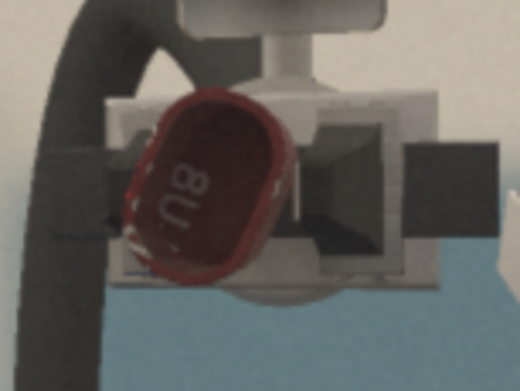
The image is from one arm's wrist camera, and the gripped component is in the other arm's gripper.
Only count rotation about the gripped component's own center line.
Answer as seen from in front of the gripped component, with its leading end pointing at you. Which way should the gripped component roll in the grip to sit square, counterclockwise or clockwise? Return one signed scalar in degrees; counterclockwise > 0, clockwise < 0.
24
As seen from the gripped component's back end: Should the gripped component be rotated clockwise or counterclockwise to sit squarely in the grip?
Clockwise
